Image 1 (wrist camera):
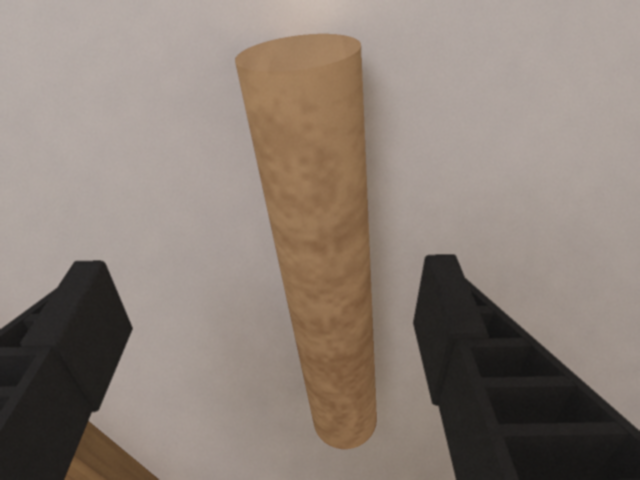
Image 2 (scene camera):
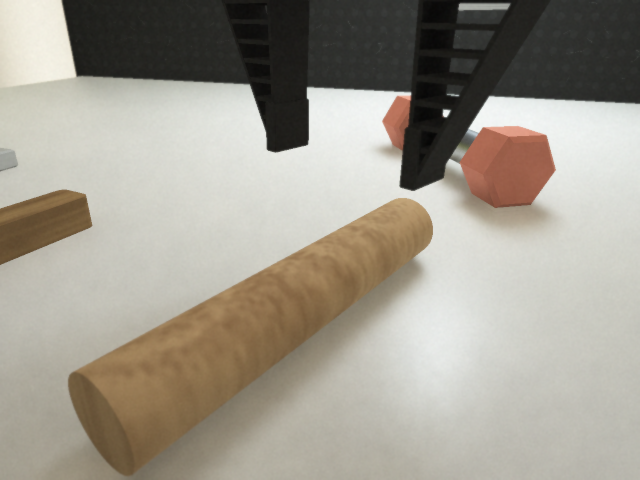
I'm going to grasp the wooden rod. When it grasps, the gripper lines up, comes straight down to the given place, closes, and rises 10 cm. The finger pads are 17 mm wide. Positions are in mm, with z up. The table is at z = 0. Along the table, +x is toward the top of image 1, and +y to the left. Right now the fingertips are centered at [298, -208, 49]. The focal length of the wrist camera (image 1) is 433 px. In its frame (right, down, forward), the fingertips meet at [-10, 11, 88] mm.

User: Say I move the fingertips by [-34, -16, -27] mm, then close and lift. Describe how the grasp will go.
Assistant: It slips out of the fingers as they lift.

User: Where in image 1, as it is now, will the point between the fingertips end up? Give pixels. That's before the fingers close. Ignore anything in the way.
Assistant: [337, 309]

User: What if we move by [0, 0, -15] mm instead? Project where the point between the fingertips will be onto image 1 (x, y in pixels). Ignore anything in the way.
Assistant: [274, 245]

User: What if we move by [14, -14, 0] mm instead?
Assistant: [341, 239]

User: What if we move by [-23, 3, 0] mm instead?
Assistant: [263, 362]

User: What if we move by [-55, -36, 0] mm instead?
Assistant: [411, 430]

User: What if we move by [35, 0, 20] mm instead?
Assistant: [234, 205]

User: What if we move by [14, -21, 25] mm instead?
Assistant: [403, 347]

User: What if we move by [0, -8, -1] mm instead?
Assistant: [308, 288]

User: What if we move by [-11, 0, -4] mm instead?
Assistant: [274, 315]
